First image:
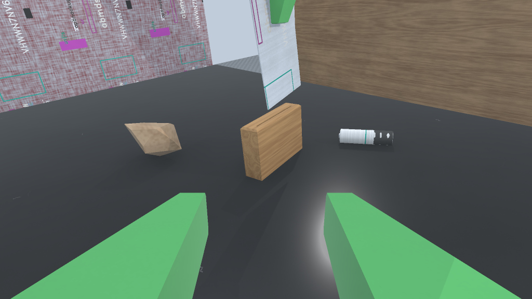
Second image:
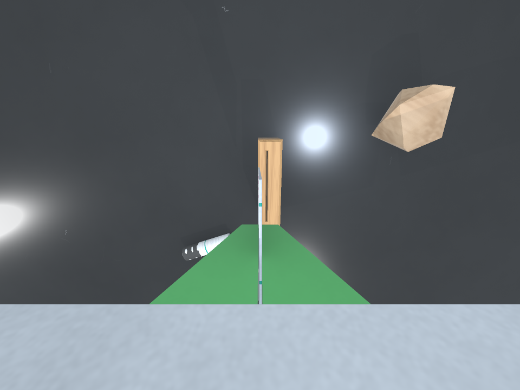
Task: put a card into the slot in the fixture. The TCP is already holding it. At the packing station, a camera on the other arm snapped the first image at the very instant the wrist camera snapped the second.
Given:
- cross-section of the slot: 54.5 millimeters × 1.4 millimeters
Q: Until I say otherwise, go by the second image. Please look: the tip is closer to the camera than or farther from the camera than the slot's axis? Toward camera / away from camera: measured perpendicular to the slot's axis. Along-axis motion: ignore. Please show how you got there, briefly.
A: The second image: tip at (258, 206), slot at (266, 187)
The first image: tip at (285, 96), slot at (274, 115)
Let g be the gap along the axis, d the offset away from the second image's camera, and s the offset to the right in the second image
s ≈ -6.5 mm
In the second image it looks 12.0 mm out along the axis: 0.26 g + 0.96 d + 0.08 s = 12.0
In the first image it looks 15.3 mm out along the axis: 0.94 g + 0.29 d + 0.18 s = 15.3
Solving: g = 14.7 mm, d = 9.1 mm
Answer: farther
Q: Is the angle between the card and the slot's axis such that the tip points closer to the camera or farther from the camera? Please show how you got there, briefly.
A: If it were straight, the card would be seen about 20° from end-on
It's seen about 13° from end-on
Its back end leans 20 - 13 = 7° closer to the camera, so its tip points farther from the camera
Answer: farther
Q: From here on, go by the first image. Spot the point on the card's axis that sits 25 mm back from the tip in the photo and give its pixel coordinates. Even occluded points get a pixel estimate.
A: (281, 69)
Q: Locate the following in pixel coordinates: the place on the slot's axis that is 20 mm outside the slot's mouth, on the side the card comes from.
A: (273, 93)
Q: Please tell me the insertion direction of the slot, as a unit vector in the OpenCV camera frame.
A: [0.08, 0.89, 0.44]
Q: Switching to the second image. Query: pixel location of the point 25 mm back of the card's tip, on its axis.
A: (259, 215)
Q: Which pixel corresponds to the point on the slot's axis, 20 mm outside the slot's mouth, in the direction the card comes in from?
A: (267, 195)
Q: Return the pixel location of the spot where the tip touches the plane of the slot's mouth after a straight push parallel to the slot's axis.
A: (258, 199)
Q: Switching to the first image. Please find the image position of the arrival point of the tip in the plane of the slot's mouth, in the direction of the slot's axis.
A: (286, 112)
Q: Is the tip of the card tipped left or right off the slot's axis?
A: right
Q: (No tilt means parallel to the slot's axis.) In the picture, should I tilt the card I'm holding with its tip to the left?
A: Yes
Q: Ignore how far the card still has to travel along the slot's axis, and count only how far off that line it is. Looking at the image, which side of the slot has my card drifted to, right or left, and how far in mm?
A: Right, 10.2 mm
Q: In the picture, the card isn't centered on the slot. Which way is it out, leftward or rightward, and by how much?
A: Rightward, 10.2 mm
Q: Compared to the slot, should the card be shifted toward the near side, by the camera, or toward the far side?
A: Toward the near side, 4.4 mm.
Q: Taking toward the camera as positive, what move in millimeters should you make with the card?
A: 4.4 mm
